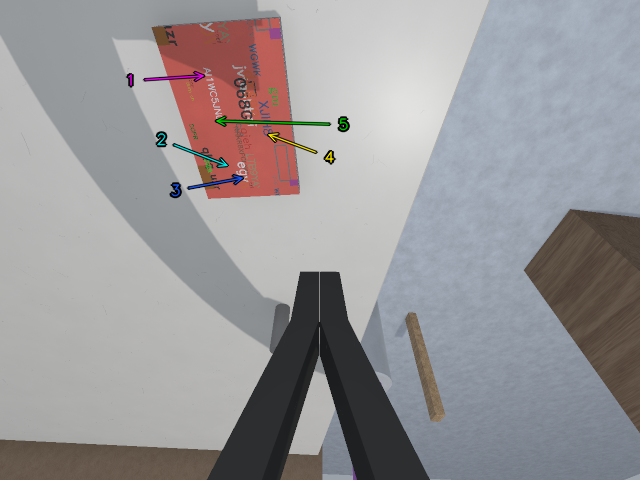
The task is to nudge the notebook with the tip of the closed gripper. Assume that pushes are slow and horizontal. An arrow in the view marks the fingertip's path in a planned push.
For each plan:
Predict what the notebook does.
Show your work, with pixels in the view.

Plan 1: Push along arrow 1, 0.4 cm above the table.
Center of mass: (238, 121)
Path: (144, 79) to (203, 75)
Looking along the push, its line passes 3.5 cm left of the center of mass.
Pushing on the left turns it clockwise.
Answer: It slides, and turns clockwise by about 15° (seen from above).
